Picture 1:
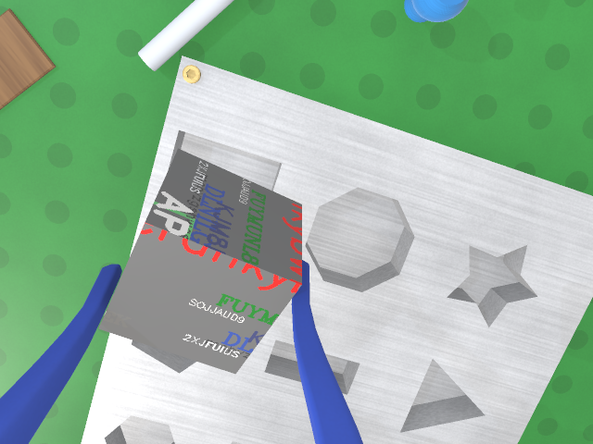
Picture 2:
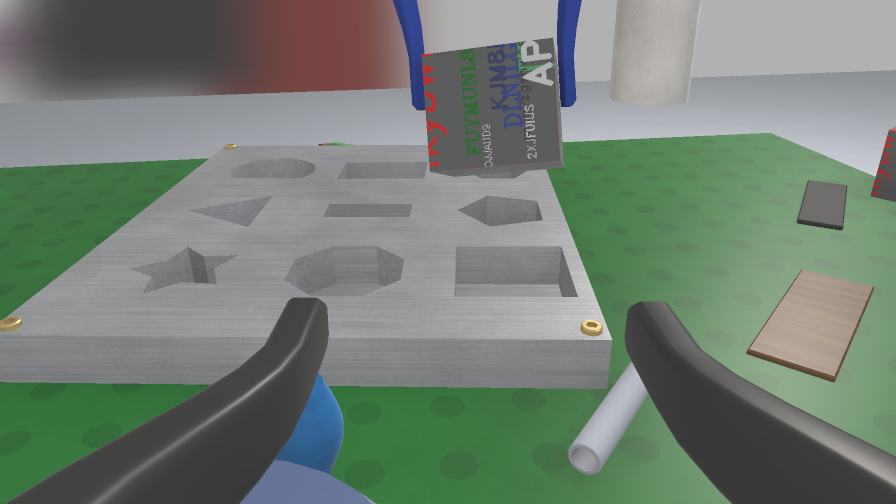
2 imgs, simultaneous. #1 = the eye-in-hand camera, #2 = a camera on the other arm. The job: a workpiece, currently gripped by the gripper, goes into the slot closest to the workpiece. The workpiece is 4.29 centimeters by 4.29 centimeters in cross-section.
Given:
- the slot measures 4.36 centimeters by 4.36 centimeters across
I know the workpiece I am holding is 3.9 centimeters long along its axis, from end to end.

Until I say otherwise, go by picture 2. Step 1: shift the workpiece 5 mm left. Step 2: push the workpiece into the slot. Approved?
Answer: No. That move goes the wrong way. Tilt the workpiece's rear end 6 degrees right and 21 degrees closer to the camera, pivoting on its leading end. Twist it 10 degrees counterclockwise, as seen from its rear end. Shift the workpiece 5 mm right. Then guide it straight in.
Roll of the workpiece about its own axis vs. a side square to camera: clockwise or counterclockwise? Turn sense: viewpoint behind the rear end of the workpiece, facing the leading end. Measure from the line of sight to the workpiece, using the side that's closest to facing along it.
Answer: Clockwise
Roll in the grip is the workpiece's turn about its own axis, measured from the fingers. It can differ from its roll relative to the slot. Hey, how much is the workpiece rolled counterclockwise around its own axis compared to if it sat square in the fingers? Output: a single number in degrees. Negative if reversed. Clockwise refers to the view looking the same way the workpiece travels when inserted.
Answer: -30
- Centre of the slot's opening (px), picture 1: [216, 196]
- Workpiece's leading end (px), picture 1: [216, 225]
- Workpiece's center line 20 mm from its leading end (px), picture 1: [206, 263]
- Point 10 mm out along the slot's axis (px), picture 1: [213, 201]
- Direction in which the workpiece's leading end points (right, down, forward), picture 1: [0.01, -0.58, 0.81]
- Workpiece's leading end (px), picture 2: [501, 169]
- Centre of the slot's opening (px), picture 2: [511, 269]
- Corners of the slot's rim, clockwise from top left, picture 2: [455, 246], [561, 246], [578, 297], [454, 296]
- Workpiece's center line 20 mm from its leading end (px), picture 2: [497, 113]
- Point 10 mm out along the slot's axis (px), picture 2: [512, 245]
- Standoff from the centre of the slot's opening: 40 mm
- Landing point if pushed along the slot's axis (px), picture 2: [498, 269]
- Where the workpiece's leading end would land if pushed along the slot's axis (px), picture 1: [227, 200]
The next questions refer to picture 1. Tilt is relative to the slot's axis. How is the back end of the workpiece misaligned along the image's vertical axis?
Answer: Tilted down
